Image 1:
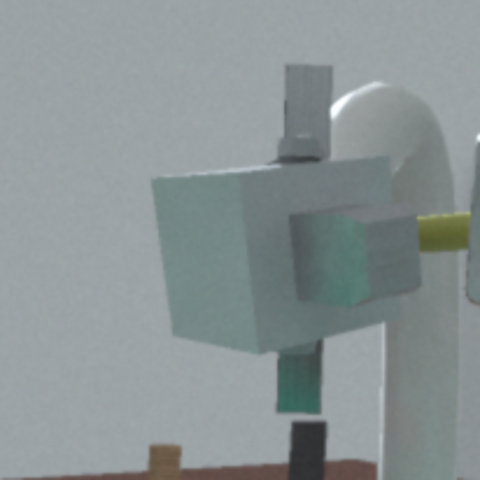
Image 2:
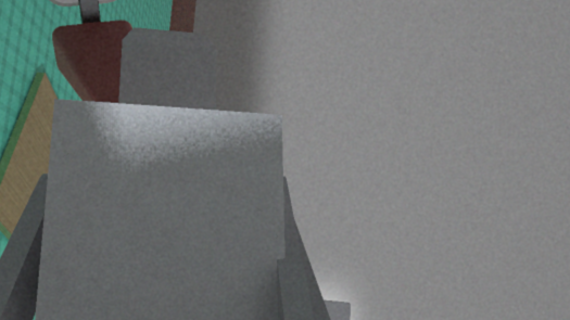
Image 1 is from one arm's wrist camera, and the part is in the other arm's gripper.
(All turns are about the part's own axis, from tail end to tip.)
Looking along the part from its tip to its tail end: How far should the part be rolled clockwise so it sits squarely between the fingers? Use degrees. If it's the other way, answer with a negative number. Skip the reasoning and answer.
+9.3
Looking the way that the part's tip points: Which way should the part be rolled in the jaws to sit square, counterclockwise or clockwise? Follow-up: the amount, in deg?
counterclockwise, 9.3 degrees
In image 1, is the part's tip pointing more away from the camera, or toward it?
toward
